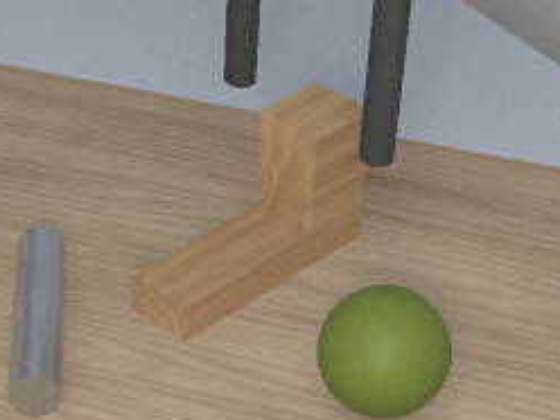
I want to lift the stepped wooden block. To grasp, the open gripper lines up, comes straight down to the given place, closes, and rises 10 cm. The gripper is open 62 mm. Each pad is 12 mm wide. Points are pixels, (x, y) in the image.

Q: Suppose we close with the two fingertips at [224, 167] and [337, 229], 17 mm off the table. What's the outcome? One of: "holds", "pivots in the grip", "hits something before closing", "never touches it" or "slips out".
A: holds
